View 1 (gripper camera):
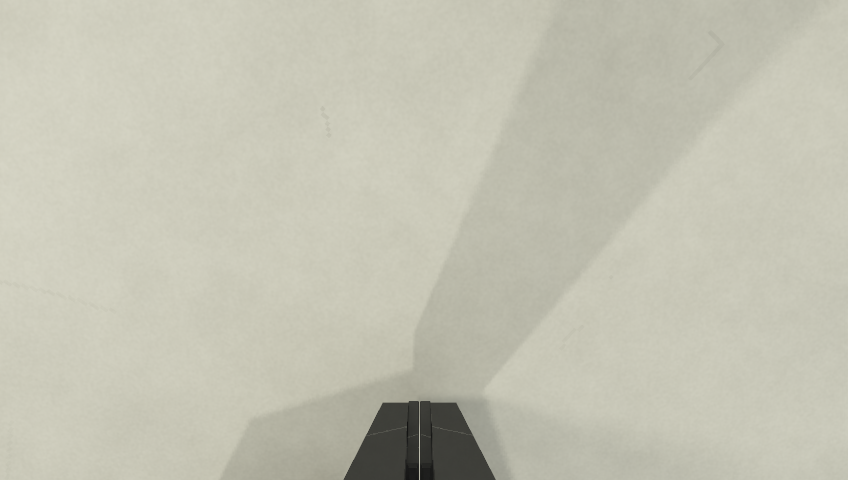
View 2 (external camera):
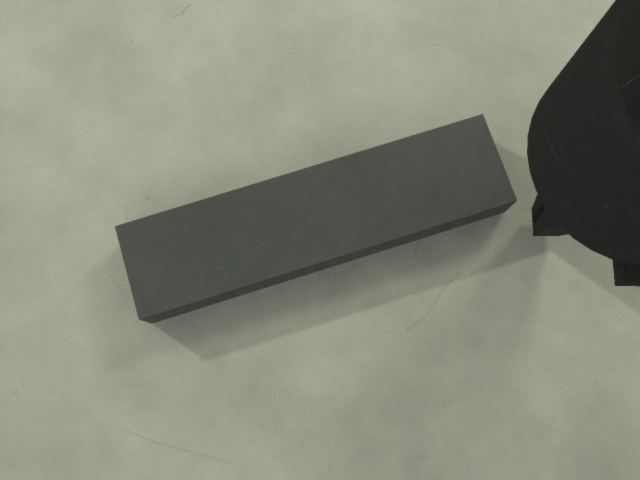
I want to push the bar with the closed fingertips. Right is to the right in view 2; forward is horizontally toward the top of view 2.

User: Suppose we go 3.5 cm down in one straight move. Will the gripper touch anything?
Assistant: Yes
